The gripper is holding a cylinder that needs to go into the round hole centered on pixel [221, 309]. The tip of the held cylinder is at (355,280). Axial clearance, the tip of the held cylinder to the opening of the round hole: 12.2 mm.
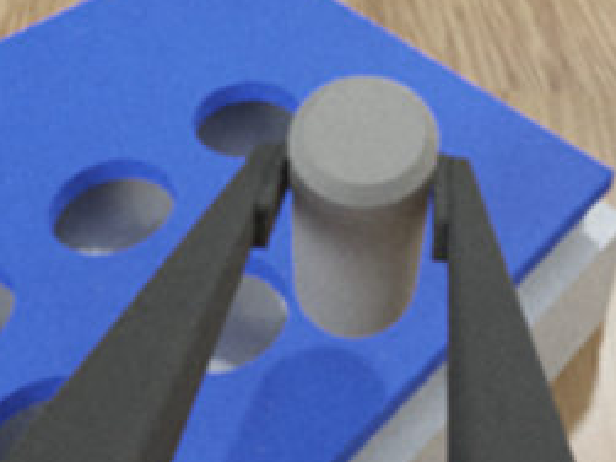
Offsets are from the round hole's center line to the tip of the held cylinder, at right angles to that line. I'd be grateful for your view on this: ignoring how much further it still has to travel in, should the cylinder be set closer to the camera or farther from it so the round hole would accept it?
farther

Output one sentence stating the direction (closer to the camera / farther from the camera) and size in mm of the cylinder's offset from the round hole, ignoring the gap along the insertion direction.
The cylinder is 6.2 mm closer to the camera.

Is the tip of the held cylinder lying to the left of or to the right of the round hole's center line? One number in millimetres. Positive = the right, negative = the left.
22.1

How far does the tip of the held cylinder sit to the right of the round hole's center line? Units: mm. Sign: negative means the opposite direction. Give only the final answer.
22.1

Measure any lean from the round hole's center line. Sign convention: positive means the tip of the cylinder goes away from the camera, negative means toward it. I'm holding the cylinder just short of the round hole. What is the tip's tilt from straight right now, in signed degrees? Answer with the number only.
13

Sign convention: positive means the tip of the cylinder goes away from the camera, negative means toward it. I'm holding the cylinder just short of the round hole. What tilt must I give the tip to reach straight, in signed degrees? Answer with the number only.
-13
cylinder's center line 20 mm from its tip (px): (359,219)
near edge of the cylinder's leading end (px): (359,330)
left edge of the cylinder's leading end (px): (306,285)
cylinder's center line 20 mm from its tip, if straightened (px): (357,192)
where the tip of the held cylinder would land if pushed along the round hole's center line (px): (354,329)
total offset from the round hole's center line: 23.0 mm
